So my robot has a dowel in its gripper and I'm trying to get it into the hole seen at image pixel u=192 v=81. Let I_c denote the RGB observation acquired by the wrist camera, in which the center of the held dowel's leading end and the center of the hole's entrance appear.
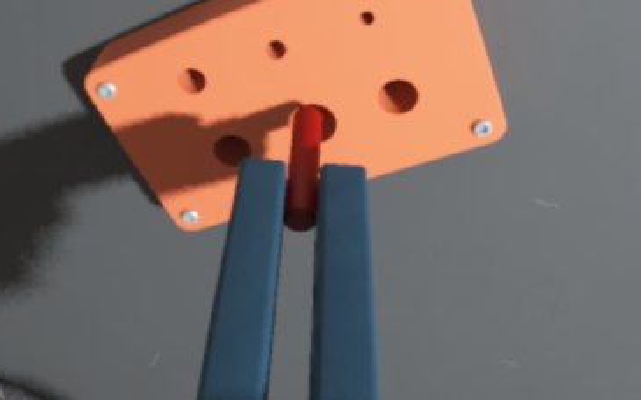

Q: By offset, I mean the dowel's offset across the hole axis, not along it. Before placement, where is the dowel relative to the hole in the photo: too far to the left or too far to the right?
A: It's too far to the right.
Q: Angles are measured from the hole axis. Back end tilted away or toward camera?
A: away
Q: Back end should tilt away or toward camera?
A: toward
